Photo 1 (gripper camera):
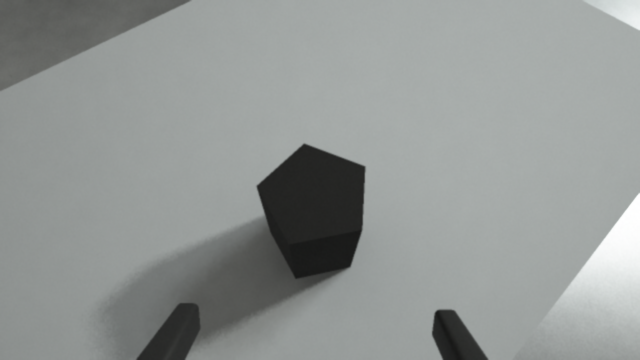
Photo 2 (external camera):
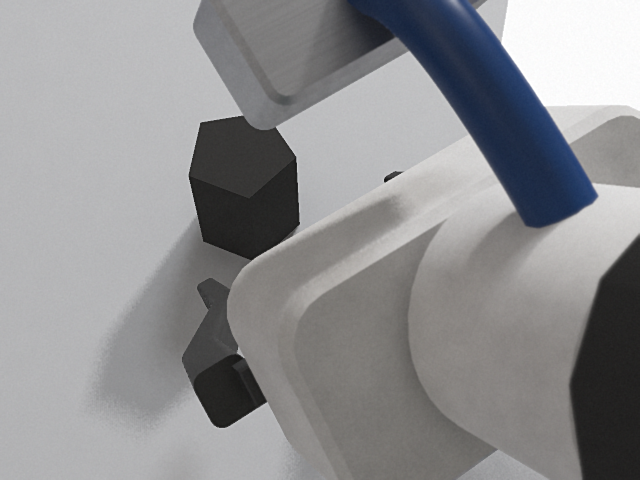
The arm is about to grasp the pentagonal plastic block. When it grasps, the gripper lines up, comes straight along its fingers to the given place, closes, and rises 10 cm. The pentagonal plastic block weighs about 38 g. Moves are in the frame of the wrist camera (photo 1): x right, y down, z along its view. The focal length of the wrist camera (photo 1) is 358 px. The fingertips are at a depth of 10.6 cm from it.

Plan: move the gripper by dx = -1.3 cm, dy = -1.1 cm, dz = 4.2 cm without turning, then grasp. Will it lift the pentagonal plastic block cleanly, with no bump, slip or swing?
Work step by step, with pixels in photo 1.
Open fingertips: [202, 252] and [370, 256]
Their height above the table: 0.7 cm
Way in: clear.
The fingers overlap it by 1.6 cm from their tips.
Width at the pads: 2.7 cm
Once gripped, the pads press on it about 20° from head-on.
Weight: about 38 g
Center of mass: [315, 217]
The pads can hold that.
Answer: Yes.
